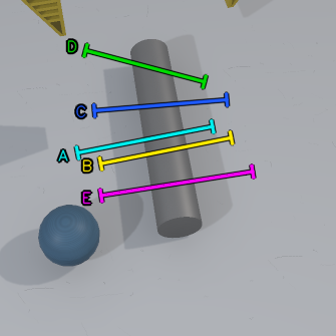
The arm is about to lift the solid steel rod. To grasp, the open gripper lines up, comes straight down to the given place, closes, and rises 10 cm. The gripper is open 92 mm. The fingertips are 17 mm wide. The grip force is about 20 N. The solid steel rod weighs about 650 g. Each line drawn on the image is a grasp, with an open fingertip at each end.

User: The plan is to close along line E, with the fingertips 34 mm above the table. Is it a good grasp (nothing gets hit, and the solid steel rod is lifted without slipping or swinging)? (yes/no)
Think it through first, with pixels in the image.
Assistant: Open fingertips: (101, 195) and (252, 171)
Way in: clear.
Between the pads: nothing. They close 7 mm short of it.
Answer: no
